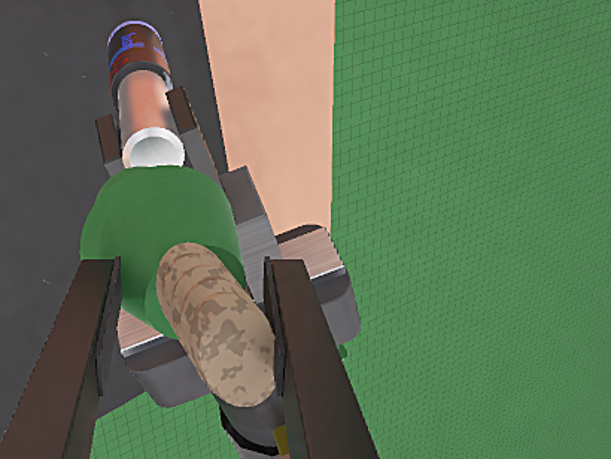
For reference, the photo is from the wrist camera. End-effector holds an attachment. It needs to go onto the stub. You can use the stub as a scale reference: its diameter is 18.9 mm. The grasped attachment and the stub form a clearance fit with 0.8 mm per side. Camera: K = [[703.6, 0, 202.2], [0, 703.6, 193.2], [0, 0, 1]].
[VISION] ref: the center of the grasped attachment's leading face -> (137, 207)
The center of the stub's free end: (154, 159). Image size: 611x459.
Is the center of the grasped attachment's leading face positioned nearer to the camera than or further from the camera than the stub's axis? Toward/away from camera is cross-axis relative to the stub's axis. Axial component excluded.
Further
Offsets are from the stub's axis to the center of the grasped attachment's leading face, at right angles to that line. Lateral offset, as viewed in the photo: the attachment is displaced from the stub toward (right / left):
Left
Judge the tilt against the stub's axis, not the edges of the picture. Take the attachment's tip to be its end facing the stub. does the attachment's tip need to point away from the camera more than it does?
no
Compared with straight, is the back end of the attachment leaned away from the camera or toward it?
Toward the camera
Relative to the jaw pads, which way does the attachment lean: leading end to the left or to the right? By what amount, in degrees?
Left, 20.4 deg
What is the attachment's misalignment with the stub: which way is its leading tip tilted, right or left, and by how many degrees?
Left, 13.1 degrees
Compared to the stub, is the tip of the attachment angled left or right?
Left.
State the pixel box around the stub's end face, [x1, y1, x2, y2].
[129, 136, 178, 181]
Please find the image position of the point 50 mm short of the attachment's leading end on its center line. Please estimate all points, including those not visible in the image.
(202, 302)
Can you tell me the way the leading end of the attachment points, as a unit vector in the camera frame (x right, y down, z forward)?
[-0.35, -0.37, 0.86]
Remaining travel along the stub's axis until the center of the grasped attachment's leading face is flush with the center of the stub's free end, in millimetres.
27.4 mm
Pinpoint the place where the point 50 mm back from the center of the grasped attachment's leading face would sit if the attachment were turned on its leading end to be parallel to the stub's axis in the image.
(148, 321)
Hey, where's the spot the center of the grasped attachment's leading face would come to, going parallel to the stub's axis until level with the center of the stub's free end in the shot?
(132, 164)
